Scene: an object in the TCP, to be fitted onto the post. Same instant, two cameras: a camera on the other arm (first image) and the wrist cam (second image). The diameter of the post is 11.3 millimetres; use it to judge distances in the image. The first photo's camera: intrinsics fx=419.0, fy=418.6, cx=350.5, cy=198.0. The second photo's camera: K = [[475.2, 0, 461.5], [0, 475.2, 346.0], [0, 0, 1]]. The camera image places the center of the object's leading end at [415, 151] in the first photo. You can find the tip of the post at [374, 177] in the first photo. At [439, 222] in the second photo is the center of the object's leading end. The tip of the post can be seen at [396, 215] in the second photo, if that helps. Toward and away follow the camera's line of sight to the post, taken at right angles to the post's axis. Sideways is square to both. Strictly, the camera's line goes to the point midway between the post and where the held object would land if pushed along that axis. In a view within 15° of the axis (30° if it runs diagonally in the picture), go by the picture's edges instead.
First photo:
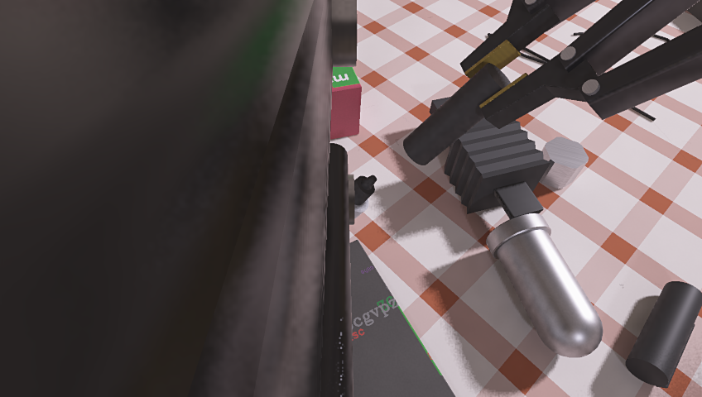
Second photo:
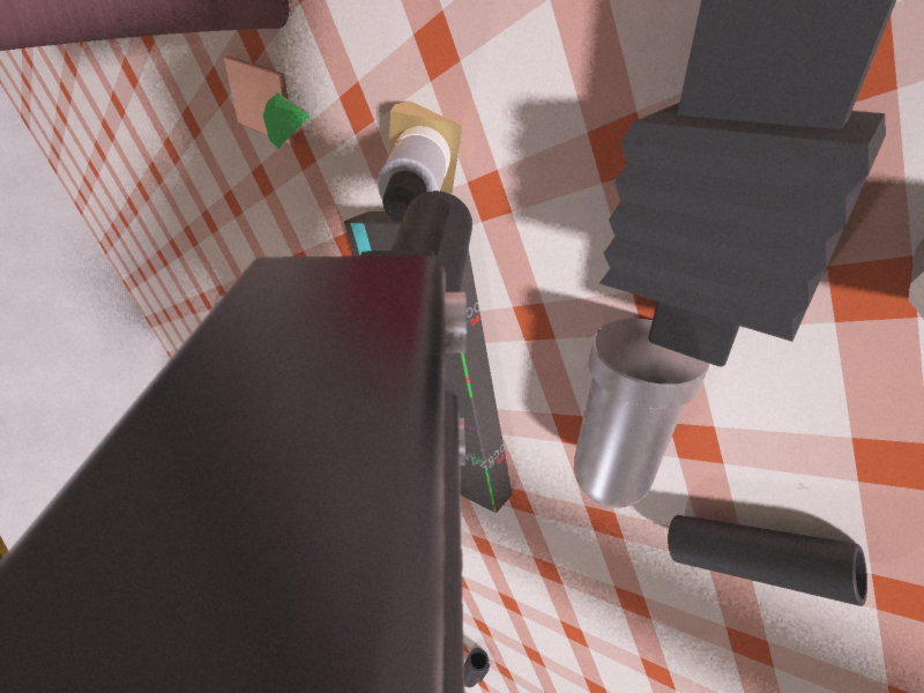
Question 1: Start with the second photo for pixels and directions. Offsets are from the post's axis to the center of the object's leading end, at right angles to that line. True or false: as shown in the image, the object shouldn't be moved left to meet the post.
False

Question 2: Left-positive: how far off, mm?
-10.2 mm
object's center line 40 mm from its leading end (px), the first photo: [484, 92]
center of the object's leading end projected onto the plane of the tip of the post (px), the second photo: [448, 191]
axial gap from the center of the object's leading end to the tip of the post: 15.8 mm
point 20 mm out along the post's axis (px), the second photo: [377, 256]
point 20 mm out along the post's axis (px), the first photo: [403, 152]
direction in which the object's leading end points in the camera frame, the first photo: [-0.57, 0.51, 0.64]

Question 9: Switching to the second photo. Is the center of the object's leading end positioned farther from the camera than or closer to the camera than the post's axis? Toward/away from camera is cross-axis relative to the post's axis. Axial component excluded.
closer
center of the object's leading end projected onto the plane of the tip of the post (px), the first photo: [393, 171]
